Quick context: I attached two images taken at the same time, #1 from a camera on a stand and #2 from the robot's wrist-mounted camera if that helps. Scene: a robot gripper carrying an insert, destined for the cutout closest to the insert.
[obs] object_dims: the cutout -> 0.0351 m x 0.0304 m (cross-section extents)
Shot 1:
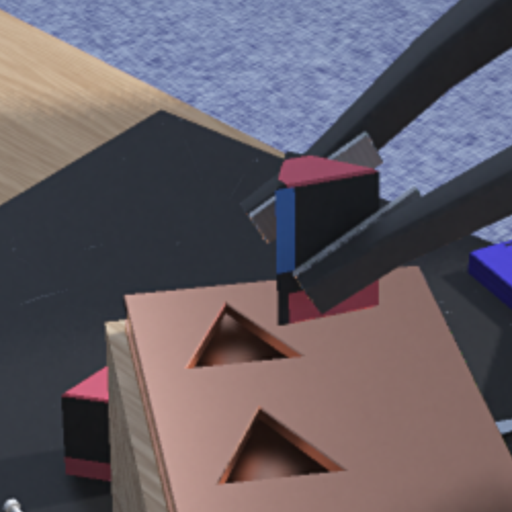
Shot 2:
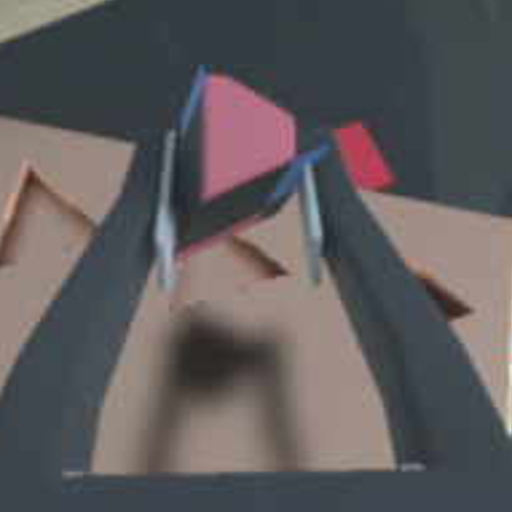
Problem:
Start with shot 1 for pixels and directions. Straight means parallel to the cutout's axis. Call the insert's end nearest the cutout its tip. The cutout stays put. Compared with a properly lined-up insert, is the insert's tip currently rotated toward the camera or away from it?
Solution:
The tip is rotated 12° toward the camera.
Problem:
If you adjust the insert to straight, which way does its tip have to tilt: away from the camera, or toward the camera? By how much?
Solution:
Away from the camera, 12 degrees
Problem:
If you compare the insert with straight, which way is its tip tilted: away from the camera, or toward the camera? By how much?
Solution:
Toward the camera, 12 degrees
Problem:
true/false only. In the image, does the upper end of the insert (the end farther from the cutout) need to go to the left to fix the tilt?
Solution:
false
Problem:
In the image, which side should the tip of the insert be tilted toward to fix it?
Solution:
Left
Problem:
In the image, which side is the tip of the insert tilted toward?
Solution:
Right
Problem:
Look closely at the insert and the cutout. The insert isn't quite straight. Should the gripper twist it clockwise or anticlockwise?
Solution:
clockwise
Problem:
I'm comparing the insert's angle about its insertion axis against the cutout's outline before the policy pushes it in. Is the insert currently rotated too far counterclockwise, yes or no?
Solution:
Yes.
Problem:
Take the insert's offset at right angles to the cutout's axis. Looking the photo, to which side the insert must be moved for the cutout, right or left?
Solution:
Left
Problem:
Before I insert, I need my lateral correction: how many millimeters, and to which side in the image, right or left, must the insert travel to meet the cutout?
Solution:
9.2 mm, left
